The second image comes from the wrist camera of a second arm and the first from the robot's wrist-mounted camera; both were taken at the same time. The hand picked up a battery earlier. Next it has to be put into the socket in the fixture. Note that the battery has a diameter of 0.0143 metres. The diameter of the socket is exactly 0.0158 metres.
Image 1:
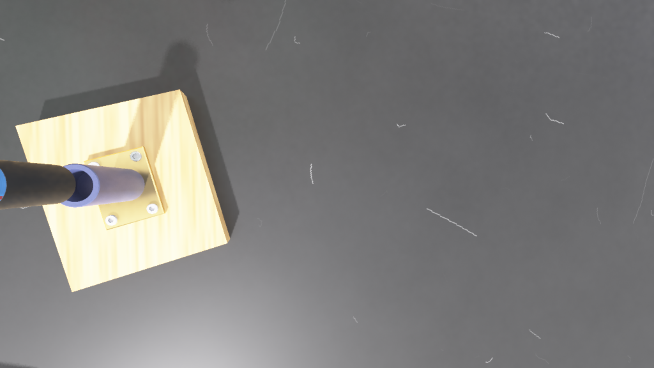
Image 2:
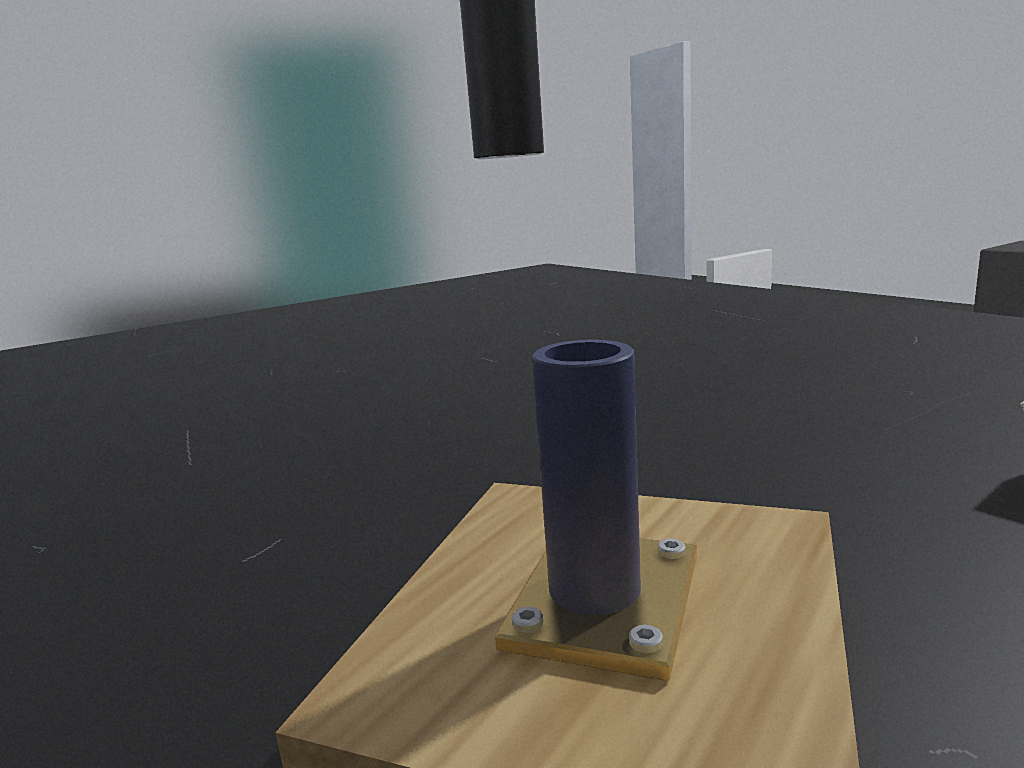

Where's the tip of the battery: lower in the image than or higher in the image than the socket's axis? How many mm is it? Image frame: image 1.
0.6 mm higher
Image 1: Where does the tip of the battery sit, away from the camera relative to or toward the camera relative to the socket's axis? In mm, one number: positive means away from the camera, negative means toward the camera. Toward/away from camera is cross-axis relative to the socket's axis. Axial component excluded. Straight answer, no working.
-14.6
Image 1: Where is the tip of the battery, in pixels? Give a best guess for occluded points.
(54,184)
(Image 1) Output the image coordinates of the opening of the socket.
(74,185)
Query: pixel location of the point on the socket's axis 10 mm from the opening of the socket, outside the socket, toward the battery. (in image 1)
(61,185)
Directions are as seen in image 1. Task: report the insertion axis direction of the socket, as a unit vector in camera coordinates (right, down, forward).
[-0.18, 0.00, 0.98]
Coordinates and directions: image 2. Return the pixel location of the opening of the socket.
(582,351)
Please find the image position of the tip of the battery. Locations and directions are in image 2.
(509,156)
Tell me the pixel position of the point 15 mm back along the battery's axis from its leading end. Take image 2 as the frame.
(502,76)
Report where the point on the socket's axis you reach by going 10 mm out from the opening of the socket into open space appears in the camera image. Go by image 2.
(580,303)
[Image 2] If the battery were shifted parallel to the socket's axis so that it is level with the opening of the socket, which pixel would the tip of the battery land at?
(523,346)
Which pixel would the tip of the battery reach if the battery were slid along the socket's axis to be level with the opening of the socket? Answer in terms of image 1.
(108,184)
